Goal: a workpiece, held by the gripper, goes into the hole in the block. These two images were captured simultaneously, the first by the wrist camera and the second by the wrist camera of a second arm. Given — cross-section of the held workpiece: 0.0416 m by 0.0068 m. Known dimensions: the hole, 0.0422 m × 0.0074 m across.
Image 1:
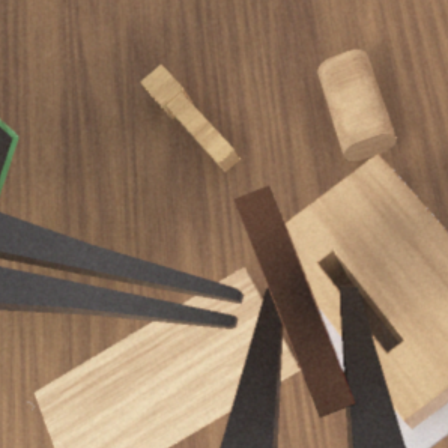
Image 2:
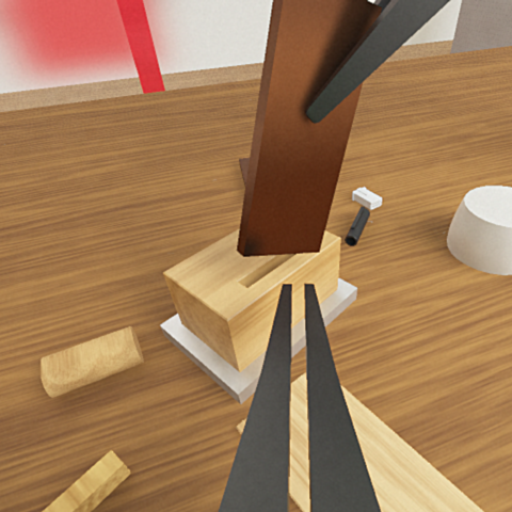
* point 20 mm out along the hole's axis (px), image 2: [269, 232]
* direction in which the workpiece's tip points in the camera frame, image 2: [-0.21, 0.87, 0.45]
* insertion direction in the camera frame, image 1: [0.21, 0.27, 0.94]
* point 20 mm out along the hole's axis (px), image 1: [350, 283]
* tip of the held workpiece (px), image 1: [302, 294]
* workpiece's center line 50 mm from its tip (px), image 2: [303, 138]
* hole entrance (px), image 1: [359, 299]

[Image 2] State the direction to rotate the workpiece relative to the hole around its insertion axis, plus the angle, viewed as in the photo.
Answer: counterclockwise, 15.4°

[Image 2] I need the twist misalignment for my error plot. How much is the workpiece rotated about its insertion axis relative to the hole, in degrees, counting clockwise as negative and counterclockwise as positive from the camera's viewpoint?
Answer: -15.4°

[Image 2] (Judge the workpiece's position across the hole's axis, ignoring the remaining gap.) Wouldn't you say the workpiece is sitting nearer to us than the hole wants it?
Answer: Yes

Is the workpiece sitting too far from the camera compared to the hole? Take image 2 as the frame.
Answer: No
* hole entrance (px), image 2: [272, 263]
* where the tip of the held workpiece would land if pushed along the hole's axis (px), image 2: [282, 282]

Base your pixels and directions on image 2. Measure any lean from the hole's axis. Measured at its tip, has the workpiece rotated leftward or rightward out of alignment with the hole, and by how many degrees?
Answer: Leftward, 15.0°

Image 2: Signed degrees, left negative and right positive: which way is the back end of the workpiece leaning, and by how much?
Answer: +15.0°
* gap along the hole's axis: 19.3 mm

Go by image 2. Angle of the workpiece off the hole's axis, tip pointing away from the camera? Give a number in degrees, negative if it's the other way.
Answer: -14.4

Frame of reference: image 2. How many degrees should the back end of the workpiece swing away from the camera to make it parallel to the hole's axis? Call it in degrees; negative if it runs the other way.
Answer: -14.4
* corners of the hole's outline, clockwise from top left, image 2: [237, 281], [294, 243], [303, 248], [247, 287]

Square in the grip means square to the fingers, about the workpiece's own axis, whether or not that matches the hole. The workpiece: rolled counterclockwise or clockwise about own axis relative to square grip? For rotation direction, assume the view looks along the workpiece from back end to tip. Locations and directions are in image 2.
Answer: counterclockwise

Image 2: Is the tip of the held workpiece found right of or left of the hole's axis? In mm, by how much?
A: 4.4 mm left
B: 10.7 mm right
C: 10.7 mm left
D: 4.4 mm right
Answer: D

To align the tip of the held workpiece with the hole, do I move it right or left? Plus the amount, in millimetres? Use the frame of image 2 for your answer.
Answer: left, 4.4 mm
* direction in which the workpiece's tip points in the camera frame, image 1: [0.00, -0.01, 1.00]
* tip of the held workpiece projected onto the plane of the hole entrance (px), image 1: [314, 308]
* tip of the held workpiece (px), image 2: [280, 251]
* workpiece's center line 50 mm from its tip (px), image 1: [299, 297]

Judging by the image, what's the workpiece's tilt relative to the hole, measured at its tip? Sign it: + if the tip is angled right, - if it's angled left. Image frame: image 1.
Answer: -11.8°
